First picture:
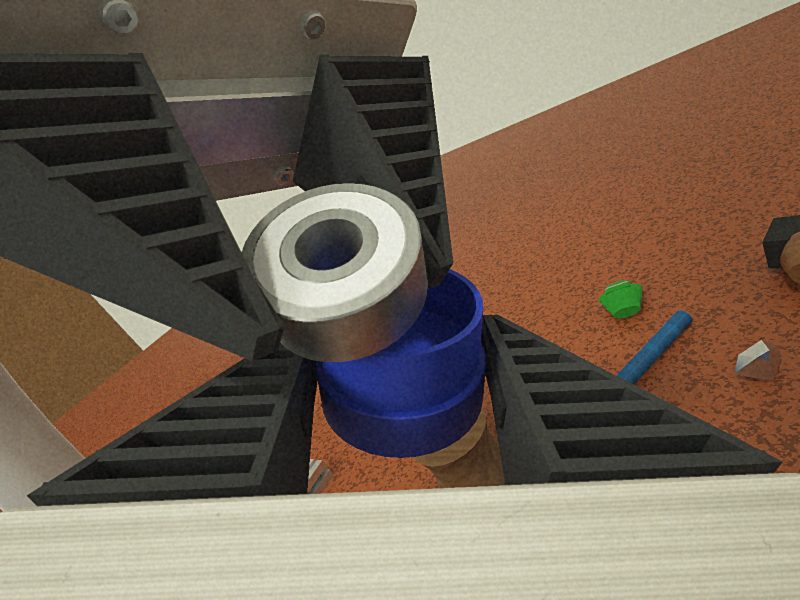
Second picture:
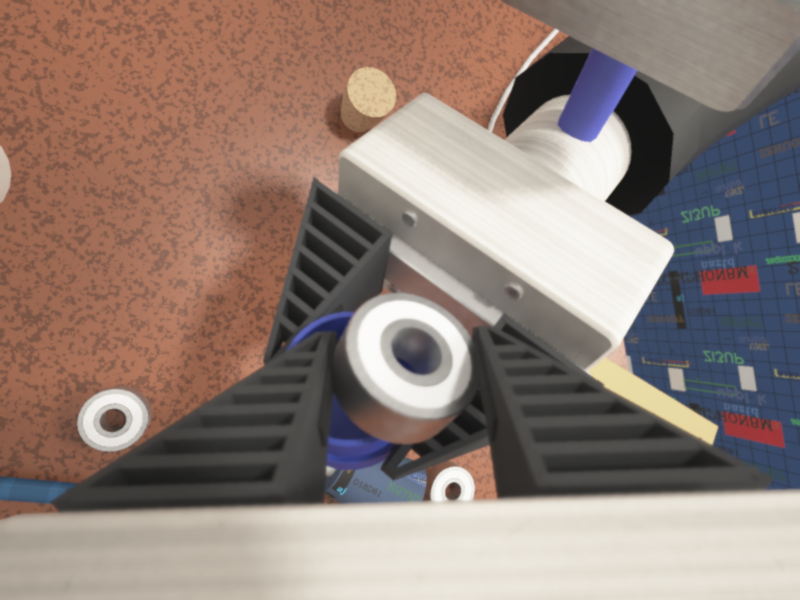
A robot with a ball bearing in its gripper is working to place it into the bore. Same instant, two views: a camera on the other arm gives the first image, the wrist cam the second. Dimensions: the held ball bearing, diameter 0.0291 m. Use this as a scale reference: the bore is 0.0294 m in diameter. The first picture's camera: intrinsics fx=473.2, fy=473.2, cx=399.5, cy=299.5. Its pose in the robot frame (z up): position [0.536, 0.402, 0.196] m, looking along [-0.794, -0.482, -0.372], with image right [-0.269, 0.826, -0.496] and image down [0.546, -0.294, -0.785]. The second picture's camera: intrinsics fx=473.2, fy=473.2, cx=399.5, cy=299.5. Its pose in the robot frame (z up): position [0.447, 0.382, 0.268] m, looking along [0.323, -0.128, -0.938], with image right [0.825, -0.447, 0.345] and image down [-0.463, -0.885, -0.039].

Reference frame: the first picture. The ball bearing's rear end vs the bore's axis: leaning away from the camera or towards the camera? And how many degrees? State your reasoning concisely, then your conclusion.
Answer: If it were straight, the ball bearing would be seen about 58° from end-on
It's seen about 40° from end-on
Its rear end leans 58 - 40 = 18° towards the camera, so its leading end points away from the camera
=> Towards, 18°
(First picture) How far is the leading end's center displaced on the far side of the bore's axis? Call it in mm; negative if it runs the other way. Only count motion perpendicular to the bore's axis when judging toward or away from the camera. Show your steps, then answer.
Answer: The first picture: leading end at [345, 289], bore at [398, 301]
The second picture: leading end at [395, 378], bore at [350, 374]
Let g be the gap along the axis, d the offset away from the first picture's camera, and s the offset to the right in the first picture
s ≈ -9.5 mm
In the first picture it looks 2.4 mm out along the axis: 0.83 g + 0.56 d + 0.04 s = 2.4
In the second picture it looks -1.3 mm out along the axis: 0.32 g - 0.73 d + 0.6 s = -1.3
Solving: g = 5.7 mm, d = -3.5 mm
=> -3.5
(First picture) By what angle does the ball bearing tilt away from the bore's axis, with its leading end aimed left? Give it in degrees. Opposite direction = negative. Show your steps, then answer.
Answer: Leading end at [345, 289]
10 mm back along its center line: [331, 251]
If it were straight, that would be at [339, 239]
The difference has a component of 8.2 px left
At about 6.18 px/mm, that's 8.2 / 6.18 = 1.3 mm
Its rear end leans asin(1.3 / 10) = 7° that way, so its leading end points right
=> -7
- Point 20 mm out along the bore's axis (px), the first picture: [394, 202]
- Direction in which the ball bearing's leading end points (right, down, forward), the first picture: [0.13, 0.59, 0.79]
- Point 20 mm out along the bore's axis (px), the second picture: [350, 340]
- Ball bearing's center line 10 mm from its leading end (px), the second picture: [413, 355]
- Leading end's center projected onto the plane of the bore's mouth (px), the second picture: [393, 386]
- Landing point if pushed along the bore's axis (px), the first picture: [348, 316]
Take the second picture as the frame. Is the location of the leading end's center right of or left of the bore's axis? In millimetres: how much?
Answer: Right, 10.0 mm
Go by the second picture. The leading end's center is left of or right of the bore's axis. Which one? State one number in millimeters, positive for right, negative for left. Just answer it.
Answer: 10.0
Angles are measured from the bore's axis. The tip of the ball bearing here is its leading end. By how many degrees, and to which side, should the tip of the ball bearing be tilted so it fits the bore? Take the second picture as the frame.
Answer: 16° to the right
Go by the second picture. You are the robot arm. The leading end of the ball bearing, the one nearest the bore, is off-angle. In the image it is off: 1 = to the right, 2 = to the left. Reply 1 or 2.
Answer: 2
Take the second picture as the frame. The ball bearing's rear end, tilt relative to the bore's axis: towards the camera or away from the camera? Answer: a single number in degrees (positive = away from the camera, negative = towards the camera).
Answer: 12
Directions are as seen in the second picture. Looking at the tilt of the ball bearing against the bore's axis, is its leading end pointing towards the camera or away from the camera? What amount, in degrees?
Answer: Towards, 12°
